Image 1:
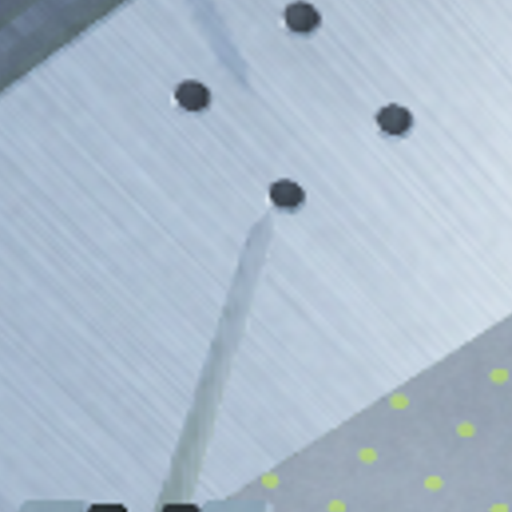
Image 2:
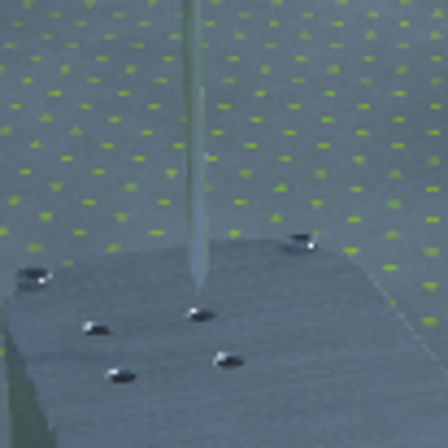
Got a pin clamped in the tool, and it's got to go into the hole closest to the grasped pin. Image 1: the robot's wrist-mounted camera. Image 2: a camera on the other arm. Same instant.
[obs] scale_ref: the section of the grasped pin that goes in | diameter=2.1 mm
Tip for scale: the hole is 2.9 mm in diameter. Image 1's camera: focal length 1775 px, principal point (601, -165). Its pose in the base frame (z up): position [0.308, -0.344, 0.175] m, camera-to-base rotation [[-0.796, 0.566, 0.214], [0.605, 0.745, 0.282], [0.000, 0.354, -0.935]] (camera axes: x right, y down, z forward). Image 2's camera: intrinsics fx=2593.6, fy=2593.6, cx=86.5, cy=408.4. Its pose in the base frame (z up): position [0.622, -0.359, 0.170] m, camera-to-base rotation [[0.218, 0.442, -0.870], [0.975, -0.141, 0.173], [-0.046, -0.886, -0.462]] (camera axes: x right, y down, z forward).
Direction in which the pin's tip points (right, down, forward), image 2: [0.05, 0.88, 0.46]
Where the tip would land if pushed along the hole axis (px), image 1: (284, 162)
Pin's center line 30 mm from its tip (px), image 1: (186, 465)
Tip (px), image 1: (269, 211)
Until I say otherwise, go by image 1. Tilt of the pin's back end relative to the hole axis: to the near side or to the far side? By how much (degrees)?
0°
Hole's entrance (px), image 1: (285, 197)
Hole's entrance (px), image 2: (230, 359)
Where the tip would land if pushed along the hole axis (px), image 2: (201, 354)
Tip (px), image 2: (200, 292)
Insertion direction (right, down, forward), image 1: [0.00, -0.35, 0.94]
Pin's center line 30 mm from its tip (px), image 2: (190, 26)
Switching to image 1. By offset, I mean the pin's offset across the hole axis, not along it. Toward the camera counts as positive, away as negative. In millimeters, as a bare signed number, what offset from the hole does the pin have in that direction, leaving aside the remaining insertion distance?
3.2
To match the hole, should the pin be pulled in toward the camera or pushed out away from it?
Pushed out
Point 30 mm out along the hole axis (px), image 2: (224, 99)
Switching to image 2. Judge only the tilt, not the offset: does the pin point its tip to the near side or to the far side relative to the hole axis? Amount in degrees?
0°
